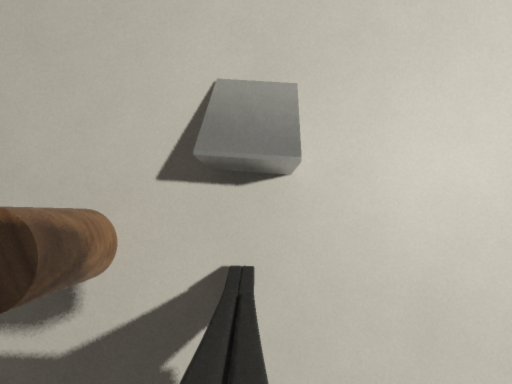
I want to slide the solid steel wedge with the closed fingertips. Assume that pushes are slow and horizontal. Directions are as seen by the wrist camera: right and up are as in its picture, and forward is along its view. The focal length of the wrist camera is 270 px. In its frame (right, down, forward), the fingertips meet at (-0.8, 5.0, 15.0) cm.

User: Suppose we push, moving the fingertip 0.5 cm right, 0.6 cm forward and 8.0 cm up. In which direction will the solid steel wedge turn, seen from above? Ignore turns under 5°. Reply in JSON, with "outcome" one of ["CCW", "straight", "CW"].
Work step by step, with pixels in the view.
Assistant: The push goes from (242, 281) to (251, 138).
In the view, it goes mostly up.
The center of mass is at (252, 132). Projected to the push's height, it's at (252, 137).
The push's line passes through the center of mass.
Pushing up, through the center of mass, slides it with almost no turn.
Answer: {"outcome": "straight"}

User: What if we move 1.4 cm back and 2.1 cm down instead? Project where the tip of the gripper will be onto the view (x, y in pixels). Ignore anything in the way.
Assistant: (241, 333)

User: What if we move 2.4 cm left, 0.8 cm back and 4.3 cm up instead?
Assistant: (195, 205)
